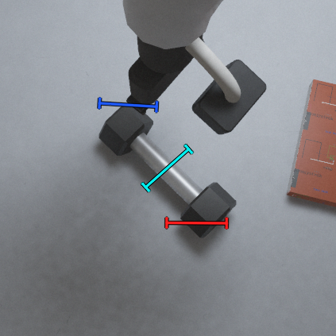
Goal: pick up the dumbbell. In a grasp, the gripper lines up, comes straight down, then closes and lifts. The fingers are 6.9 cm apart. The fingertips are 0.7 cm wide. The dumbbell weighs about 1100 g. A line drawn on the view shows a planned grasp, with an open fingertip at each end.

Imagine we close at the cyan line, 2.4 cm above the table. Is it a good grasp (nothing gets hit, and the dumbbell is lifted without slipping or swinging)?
Yes.
